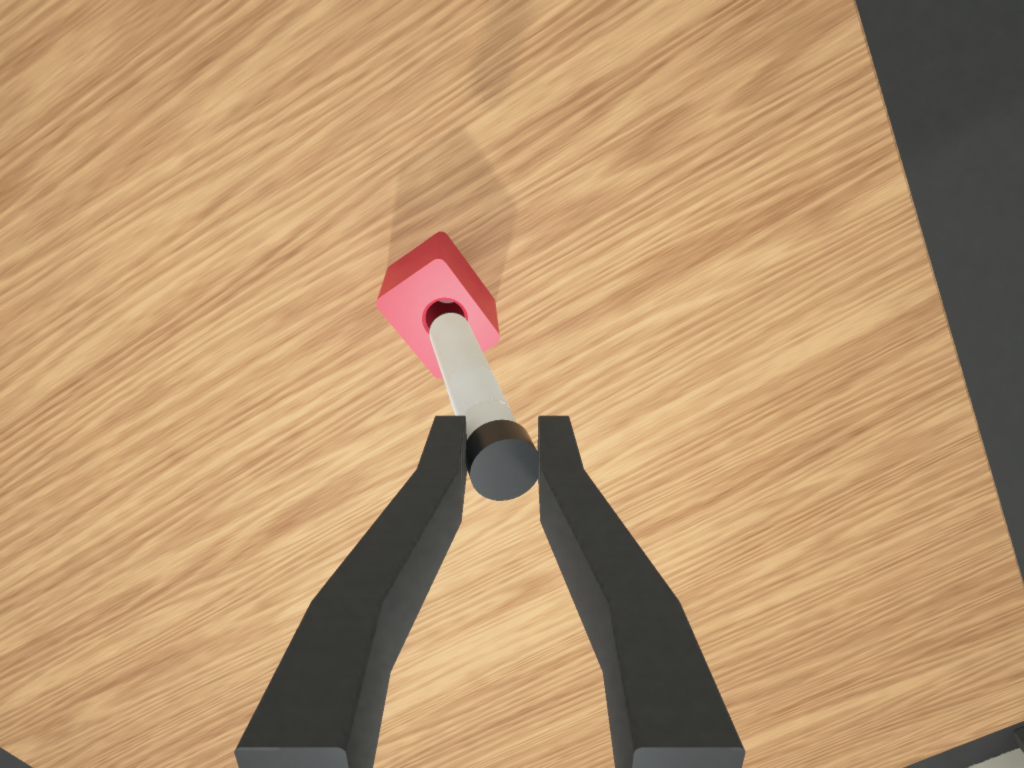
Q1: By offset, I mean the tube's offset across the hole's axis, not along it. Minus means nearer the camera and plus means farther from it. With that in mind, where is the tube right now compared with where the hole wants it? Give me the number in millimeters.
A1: -9.0 mm
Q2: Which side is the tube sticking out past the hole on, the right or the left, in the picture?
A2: right
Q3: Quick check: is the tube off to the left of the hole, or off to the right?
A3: It's off to the right.
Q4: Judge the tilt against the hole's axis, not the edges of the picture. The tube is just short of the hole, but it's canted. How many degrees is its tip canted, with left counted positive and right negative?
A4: +10°
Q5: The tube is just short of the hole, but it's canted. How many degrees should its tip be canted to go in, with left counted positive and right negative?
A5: -10°
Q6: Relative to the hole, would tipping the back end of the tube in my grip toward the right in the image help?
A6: No
